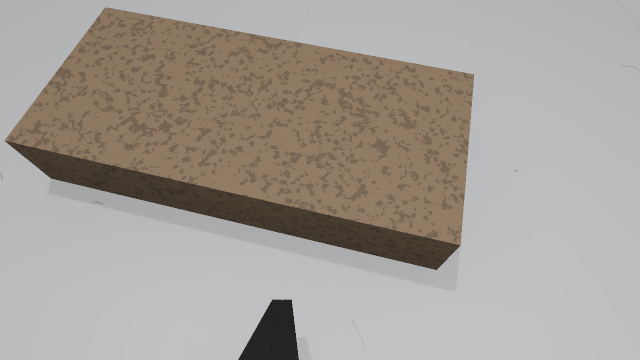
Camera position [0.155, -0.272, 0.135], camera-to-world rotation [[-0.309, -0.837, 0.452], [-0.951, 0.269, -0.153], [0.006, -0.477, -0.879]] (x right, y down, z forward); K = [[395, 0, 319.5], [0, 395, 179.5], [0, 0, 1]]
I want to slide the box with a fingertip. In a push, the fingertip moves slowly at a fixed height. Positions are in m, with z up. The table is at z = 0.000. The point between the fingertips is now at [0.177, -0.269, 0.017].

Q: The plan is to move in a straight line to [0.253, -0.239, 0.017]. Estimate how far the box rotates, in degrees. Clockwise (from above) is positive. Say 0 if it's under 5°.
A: 16

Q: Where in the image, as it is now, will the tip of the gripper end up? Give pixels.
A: [145, 134]

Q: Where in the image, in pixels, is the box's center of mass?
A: [257, 127]

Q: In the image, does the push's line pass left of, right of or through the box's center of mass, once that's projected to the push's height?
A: Left of it

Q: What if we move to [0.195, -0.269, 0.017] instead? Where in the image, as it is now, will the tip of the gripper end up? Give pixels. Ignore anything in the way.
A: [266, 256]

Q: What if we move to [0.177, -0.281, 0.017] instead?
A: [321, 301]

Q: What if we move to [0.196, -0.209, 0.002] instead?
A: [87, 323]
